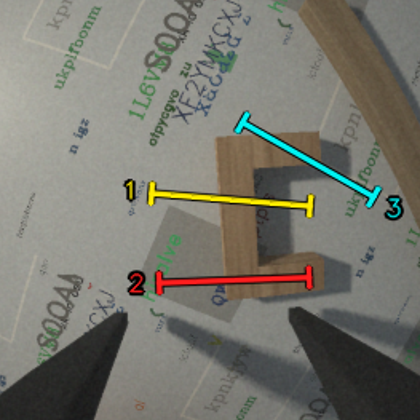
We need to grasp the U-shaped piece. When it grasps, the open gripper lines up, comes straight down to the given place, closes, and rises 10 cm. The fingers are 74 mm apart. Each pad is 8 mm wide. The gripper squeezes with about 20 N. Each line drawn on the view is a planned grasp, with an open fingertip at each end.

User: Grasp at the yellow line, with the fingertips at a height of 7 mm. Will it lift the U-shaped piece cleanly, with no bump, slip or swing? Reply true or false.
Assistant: true
